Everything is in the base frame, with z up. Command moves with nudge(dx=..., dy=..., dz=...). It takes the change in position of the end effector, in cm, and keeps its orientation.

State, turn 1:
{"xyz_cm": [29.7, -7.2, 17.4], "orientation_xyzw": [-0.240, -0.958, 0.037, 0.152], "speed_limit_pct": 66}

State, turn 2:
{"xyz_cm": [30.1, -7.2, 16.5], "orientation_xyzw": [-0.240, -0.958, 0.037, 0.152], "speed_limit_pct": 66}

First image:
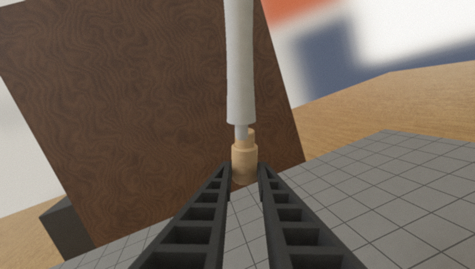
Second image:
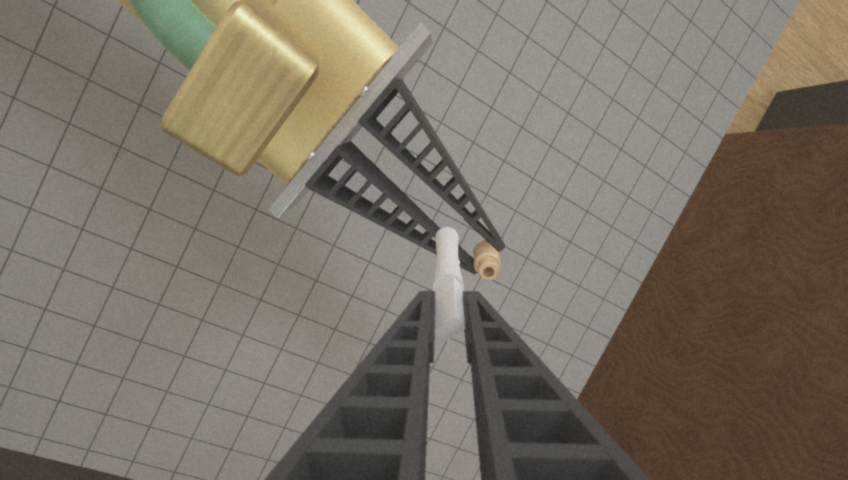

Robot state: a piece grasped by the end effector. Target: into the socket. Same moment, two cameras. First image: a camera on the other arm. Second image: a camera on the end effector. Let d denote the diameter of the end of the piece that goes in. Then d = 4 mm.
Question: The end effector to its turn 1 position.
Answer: nudge(dx=-0.4, dy=0.0, dz=0.9)
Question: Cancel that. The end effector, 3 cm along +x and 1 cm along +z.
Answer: nudge(dx=3.0, dy=0.0, dz=1.0)
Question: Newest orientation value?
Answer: [-0.240, -0.958, 0.037, 0.152]
